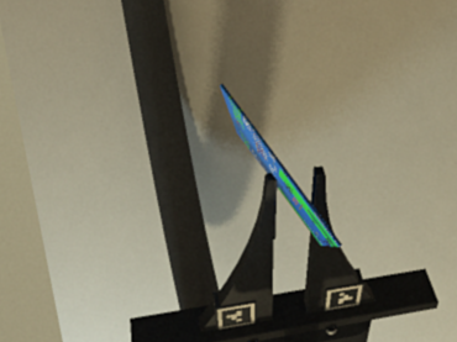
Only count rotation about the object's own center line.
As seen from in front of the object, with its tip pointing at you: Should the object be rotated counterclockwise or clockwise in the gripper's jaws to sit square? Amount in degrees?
clockwise, 28 degrees
